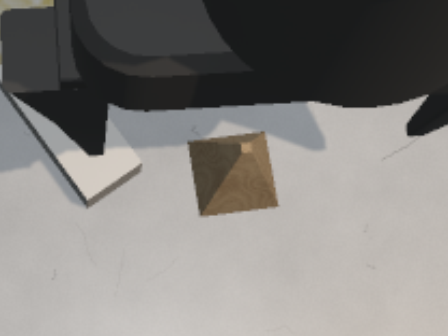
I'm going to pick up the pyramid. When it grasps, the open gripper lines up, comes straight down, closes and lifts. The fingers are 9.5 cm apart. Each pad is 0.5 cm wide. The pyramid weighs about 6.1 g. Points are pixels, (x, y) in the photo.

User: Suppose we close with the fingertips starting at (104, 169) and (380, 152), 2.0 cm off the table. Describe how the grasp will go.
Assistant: It's held firmly, and lifts cleanly.
